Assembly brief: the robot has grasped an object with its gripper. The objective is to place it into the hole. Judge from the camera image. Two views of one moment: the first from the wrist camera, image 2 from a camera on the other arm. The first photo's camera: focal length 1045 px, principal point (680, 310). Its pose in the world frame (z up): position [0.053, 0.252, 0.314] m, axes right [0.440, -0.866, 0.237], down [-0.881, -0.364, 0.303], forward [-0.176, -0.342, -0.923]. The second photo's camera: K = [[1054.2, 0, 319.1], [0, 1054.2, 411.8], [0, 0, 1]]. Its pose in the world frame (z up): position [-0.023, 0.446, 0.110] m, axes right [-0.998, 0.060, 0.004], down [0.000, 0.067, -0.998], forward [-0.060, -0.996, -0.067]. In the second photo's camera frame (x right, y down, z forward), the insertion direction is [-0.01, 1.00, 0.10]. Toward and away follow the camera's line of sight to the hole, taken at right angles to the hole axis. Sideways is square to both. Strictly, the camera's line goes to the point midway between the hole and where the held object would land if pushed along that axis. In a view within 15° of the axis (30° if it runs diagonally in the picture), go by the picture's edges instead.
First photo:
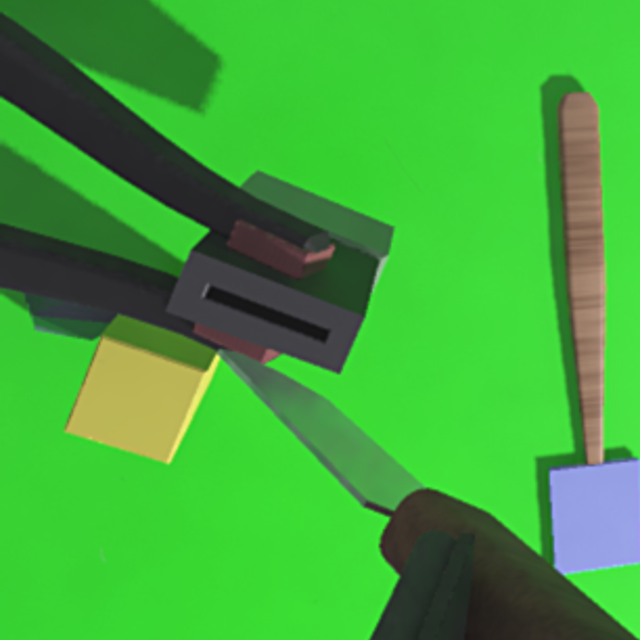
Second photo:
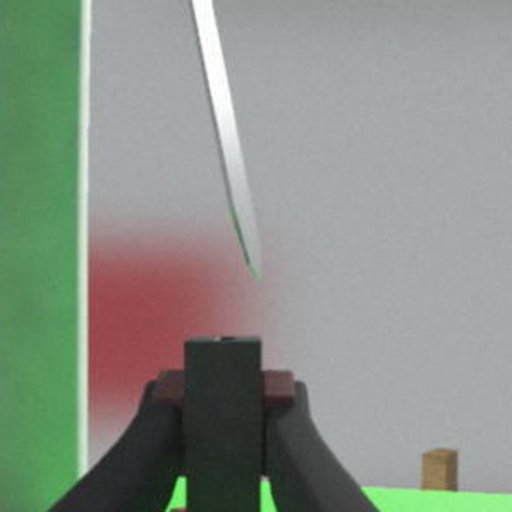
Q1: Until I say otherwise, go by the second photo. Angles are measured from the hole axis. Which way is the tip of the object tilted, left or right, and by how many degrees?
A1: Right, 10 degrees
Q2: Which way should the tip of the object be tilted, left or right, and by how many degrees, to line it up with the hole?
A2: Left, 10 degrees
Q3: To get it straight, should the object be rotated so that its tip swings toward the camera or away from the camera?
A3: Away from the camera
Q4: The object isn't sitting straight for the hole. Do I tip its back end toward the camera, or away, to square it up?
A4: Toward
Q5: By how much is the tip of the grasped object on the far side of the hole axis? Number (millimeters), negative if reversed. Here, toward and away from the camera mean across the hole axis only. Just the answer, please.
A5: 2.5
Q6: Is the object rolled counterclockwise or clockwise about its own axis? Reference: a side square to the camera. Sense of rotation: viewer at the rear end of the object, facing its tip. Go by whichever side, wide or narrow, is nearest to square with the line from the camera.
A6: clockwise
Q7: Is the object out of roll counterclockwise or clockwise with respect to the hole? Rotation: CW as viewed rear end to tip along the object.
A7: clockwise
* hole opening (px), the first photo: (267, 314)
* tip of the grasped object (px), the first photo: (260, 363)
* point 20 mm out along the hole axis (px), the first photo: (248, 348)
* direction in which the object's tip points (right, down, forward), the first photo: [-0.60, -0.25, 0.76]
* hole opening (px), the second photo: (225, 338)
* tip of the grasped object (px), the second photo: (254, 272)
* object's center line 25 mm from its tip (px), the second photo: (230, 154)
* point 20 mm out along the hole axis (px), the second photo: (225, 227)
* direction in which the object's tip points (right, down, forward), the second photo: [0.20, 0.94, -0.28]
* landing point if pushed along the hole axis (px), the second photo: (254, 337)
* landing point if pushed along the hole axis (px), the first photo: (270, 342)
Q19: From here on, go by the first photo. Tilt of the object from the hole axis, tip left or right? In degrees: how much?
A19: 22 degrees left
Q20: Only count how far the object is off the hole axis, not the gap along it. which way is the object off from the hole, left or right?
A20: right
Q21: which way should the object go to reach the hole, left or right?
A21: left
